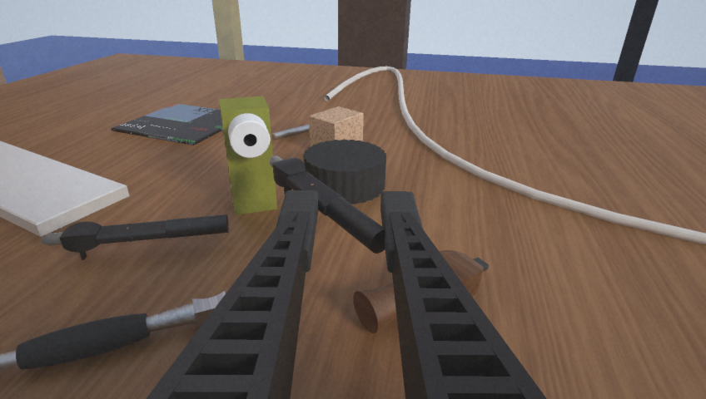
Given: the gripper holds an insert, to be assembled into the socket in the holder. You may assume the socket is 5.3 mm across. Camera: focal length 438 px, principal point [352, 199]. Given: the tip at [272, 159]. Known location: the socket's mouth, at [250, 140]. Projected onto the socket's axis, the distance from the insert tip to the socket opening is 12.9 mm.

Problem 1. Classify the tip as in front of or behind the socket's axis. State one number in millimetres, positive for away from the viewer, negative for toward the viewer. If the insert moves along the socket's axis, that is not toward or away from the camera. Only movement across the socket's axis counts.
4.9

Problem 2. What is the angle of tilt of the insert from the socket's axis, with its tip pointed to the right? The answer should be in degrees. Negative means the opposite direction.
-17

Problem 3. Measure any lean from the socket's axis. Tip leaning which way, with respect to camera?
Toward the camera.

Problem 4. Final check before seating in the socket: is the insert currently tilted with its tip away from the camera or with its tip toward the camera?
It is tilted with its tip 5° toward the camera.
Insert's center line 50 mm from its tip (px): [346, 215]
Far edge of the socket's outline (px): [252, 146]
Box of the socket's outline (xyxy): [243, 133, 257, 146]
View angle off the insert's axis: 33 deg
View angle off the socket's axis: 21 deg
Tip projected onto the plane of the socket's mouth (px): [267, 147]
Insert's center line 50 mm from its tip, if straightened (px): [297, 226]
